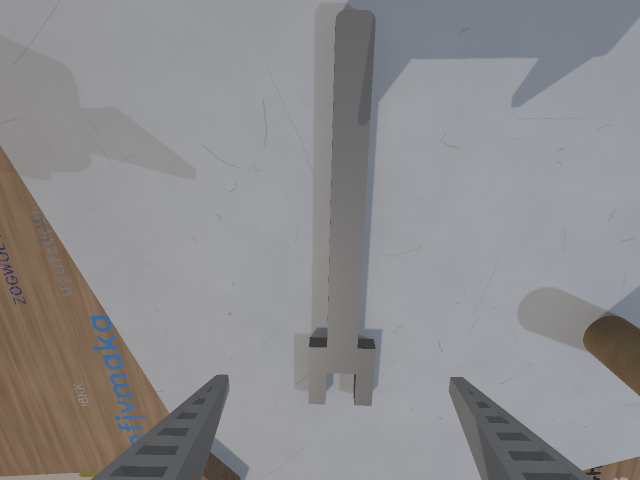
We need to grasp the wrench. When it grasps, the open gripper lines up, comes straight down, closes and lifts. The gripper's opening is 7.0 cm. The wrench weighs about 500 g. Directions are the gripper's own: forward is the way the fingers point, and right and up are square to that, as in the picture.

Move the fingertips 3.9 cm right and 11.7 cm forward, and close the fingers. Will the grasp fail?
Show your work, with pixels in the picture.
Open fingertips: (341, 254) and (453, 254)
Their height above the table: 0.3 cm
Way in: a finger hits the wrench at (335, 263).
Answer: Yes.

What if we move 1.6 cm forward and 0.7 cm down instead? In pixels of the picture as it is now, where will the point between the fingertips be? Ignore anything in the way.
(337, 369)

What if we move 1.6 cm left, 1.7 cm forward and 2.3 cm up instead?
(291, 293)
